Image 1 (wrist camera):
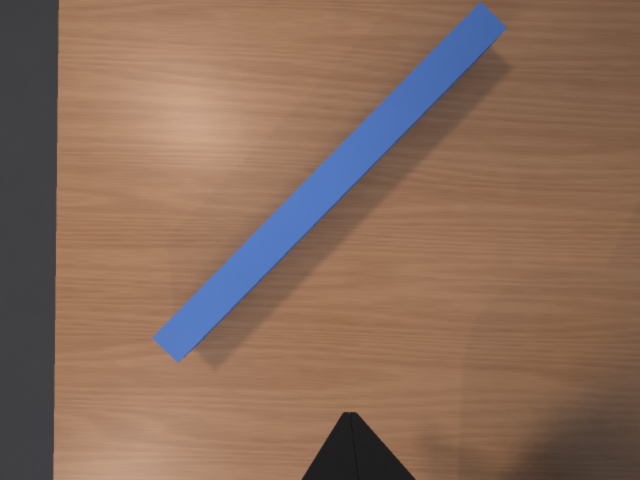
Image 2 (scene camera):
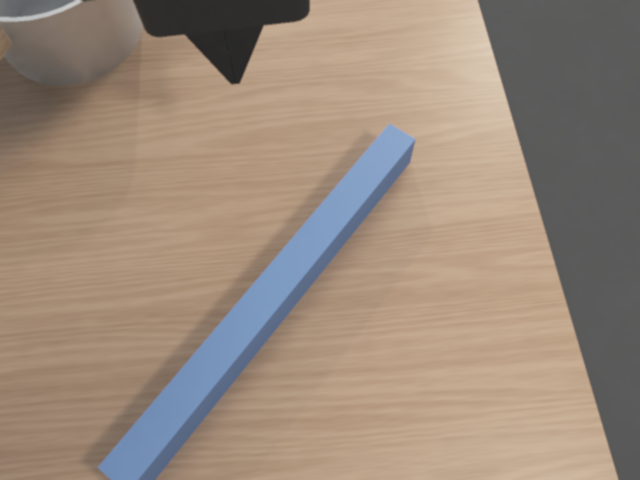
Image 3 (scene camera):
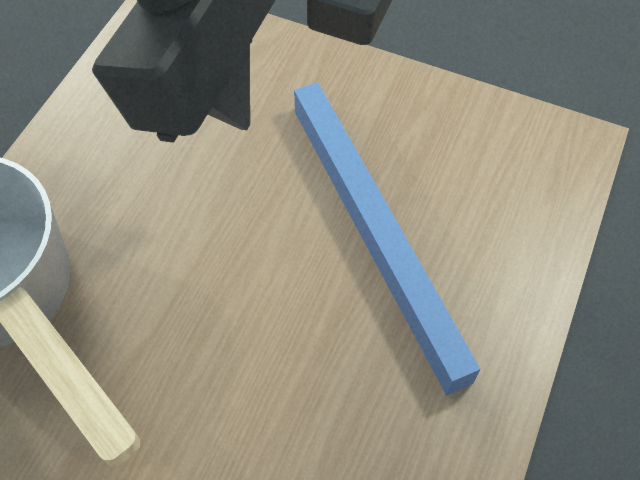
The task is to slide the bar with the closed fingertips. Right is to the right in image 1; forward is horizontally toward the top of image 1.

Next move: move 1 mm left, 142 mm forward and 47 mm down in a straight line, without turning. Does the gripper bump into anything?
No
